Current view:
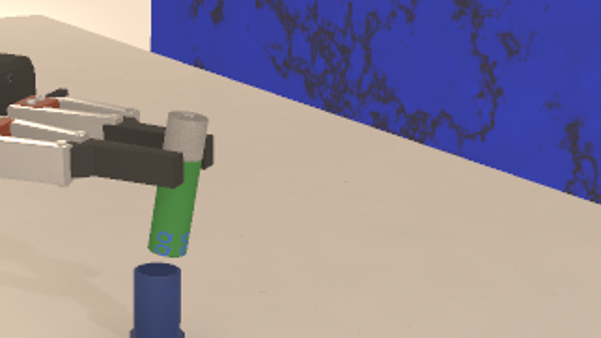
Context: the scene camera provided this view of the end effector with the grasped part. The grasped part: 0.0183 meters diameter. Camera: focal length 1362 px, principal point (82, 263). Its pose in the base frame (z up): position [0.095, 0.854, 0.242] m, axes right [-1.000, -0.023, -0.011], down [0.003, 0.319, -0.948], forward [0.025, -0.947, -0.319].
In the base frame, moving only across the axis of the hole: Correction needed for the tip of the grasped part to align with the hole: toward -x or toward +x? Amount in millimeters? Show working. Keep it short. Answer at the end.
Move to the right ≈ -4.4 mm, along [-1.00, 0.04, 0.00]
Move away from the viewer ≈ -2.6 mm, along [-0.04, -1.00, 0.00]
x: -4.4 × -1.0 + -2.6 × -0.04 = 4.5 mm
So: +x, 4.5 mm

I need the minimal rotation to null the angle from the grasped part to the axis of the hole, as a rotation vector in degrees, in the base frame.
[2, 8, 0]

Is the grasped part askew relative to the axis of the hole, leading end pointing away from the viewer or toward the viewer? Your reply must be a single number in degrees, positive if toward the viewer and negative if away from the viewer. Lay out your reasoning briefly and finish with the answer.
If it were straight, the grasped part would be seen about 72° from end-on
It's seen about 70° from end-on
Its back end leans 72 - 70 = 2° toward the viewer, so its leading end points away from the viewer
So: -2

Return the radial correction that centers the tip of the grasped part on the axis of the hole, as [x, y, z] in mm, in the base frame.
[4.5, 2.4, 0.0]

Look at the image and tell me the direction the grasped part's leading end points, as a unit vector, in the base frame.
[0.14, -0.04, -0.99]
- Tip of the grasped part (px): (167, 250)
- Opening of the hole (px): (157, 269)
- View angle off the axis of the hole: 71°
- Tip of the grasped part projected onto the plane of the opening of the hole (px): (166, 268)
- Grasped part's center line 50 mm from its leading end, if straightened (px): (167, 145)
